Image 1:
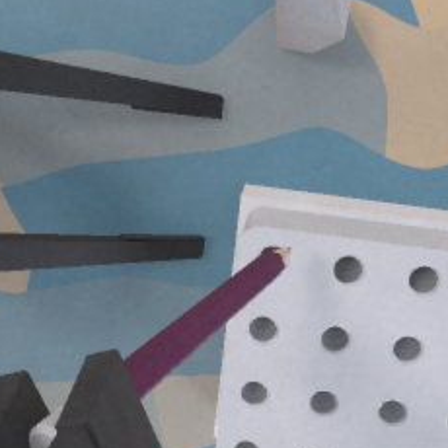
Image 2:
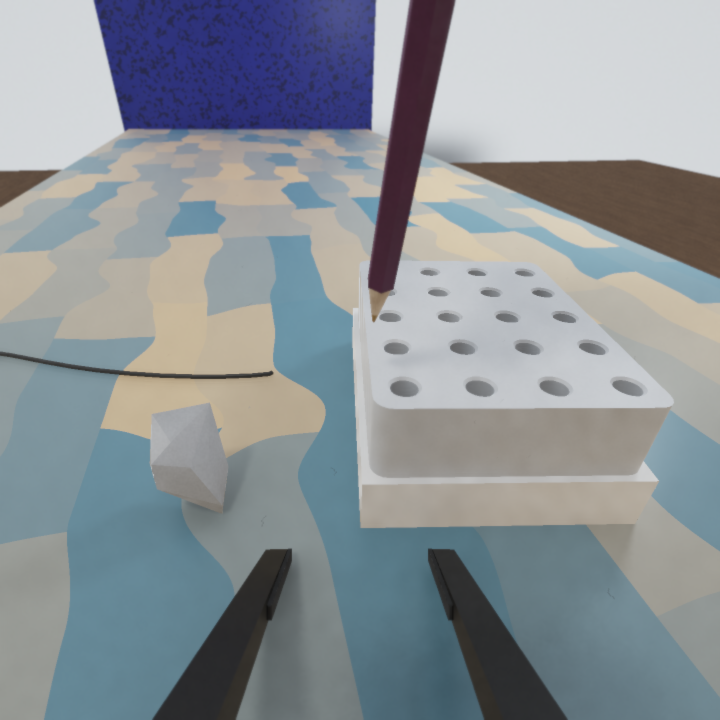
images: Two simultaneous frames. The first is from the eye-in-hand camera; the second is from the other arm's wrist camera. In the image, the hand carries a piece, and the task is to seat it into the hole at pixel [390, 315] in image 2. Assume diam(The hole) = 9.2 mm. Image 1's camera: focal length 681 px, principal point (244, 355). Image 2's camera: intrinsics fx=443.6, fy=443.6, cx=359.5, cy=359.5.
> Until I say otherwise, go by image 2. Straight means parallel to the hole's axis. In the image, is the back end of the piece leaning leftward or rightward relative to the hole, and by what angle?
Rightward, 6°
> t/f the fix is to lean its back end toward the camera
false
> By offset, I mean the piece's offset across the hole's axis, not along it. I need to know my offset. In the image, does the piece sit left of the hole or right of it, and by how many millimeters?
Left of it, 5.6 mm
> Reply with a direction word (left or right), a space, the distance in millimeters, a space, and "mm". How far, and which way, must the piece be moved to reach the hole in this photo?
right 5.6 mm
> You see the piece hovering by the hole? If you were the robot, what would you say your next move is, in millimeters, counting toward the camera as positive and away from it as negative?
-45.4 mm
